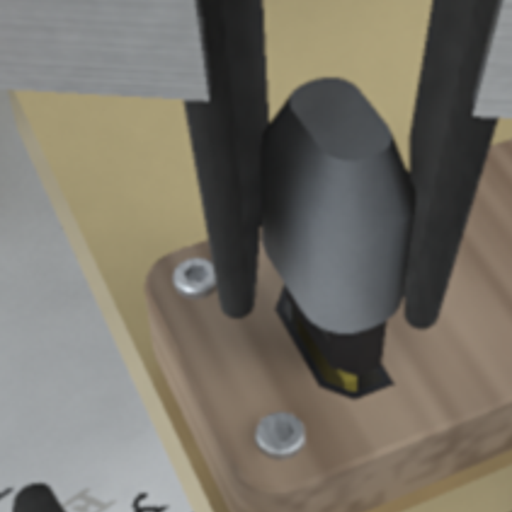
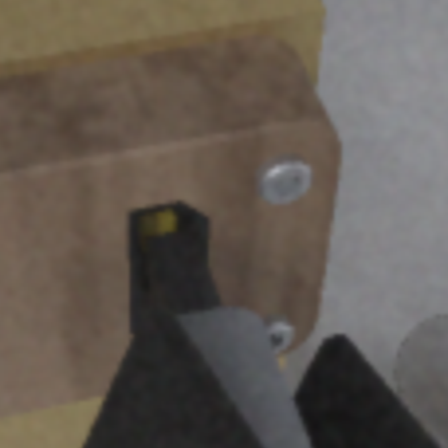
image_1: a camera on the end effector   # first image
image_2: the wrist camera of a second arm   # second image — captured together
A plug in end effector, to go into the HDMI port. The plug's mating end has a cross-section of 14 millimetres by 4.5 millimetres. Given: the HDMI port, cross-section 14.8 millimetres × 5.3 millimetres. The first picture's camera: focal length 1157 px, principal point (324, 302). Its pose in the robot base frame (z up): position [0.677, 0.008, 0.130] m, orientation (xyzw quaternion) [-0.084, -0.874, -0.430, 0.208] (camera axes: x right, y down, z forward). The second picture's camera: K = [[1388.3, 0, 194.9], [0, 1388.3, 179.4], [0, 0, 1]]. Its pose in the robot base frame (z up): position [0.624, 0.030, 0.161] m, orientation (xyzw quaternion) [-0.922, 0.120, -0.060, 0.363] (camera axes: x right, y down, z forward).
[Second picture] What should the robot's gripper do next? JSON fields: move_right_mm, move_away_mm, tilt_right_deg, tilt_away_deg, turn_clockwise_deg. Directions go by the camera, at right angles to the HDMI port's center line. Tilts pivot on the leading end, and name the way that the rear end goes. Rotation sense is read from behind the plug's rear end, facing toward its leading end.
{"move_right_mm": 0.0, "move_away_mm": 0.1, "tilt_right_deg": 0, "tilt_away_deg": 0, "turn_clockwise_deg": 2}
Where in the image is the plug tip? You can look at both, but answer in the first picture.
(328, 325)
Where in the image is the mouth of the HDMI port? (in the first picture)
(327, 335)
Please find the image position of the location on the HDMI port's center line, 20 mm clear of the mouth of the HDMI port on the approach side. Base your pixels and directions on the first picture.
(334, 203)
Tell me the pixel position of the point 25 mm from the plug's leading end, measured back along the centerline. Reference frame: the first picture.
(338, 149)
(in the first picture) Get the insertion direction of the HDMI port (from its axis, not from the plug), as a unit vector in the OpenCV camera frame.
[-0.03, 0.62, 0.79]
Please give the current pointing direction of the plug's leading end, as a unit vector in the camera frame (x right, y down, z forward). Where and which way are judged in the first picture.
[-0.03, 0.62, 0.79]
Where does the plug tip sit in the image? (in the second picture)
(174, 282)
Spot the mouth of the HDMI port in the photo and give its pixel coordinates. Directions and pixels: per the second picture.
(168, 267)
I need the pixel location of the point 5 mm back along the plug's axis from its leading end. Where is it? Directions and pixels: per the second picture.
(189, 328)
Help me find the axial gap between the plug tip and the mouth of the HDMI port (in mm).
1.8 mm
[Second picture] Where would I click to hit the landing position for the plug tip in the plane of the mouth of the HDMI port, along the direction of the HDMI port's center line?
(168, 266)
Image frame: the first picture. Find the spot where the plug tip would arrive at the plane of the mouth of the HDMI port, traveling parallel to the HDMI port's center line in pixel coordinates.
(327, 336)
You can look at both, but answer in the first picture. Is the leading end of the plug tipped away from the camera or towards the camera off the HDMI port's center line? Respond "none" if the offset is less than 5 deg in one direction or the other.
none
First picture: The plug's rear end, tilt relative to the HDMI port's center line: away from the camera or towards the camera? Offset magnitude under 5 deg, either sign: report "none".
none
